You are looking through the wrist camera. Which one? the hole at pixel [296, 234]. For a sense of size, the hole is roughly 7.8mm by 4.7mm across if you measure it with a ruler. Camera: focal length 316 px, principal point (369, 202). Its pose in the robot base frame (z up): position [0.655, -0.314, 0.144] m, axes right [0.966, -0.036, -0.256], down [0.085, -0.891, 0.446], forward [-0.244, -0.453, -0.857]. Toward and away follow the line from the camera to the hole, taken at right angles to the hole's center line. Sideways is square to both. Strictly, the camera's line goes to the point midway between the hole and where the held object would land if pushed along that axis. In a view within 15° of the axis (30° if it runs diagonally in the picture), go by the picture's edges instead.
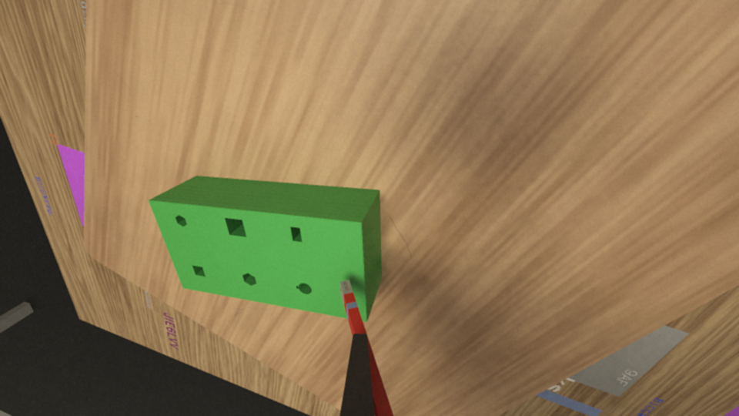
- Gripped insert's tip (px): (344, 286)
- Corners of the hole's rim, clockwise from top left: (290, 227), (299, 228), (301, 242), (292, 241)
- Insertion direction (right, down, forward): [0.26, -0.45, 0.86]
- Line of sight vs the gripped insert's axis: 45°
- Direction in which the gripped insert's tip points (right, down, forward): [-0.28, -0.47, 0.84]
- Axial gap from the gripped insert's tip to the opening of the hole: 7.2 mm
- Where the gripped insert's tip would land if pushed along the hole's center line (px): (349, 276)
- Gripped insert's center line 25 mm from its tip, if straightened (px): (323, 330)
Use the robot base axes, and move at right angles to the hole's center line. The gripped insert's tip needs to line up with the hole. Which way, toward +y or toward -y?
+y
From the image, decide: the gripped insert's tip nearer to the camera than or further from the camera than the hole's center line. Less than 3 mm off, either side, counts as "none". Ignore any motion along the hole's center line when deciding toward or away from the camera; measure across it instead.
Further
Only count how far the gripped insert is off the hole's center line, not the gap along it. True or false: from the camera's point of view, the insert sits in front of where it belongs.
False
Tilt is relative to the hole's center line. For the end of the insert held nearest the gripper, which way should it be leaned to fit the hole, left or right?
left
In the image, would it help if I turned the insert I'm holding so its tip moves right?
Yes
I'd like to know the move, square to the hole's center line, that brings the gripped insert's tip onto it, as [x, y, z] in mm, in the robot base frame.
[-24.8, 19.9, 0.0]
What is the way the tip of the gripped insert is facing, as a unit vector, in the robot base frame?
[-0.51, 0.05, -0.86]
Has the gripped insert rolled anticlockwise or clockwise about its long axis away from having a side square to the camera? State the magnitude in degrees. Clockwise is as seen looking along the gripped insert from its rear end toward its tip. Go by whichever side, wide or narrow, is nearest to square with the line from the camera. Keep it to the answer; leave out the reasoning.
Clockwise, 10°
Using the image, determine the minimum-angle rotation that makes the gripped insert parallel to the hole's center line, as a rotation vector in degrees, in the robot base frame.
[-3, -31, 0]
